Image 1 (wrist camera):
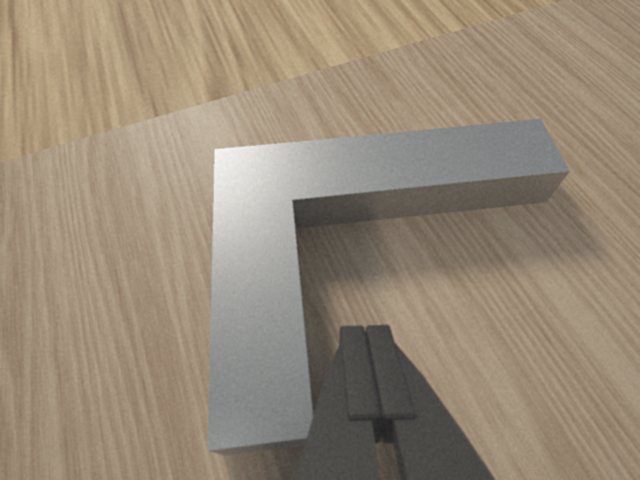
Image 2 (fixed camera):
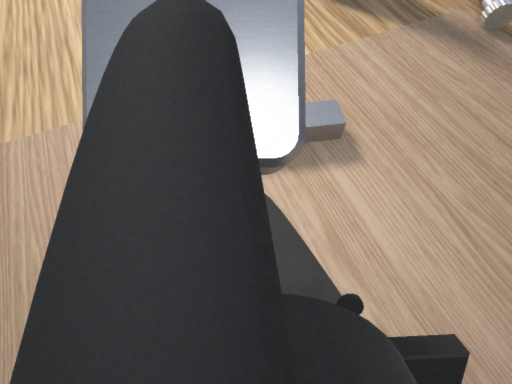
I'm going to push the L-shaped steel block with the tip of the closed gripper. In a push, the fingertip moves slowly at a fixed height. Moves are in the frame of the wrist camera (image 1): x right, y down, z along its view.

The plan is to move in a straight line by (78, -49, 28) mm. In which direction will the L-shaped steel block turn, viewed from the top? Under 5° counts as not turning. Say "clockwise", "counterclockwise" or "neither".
neither

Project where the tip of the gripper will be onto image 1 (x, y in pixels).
(601, 161)

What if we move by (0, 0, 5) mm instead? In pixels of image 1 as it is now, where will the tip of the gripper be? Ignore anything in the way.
(362, 331)

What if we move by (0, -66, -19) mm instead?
(372, 33)

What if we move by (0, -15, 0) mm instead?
(364, 278)
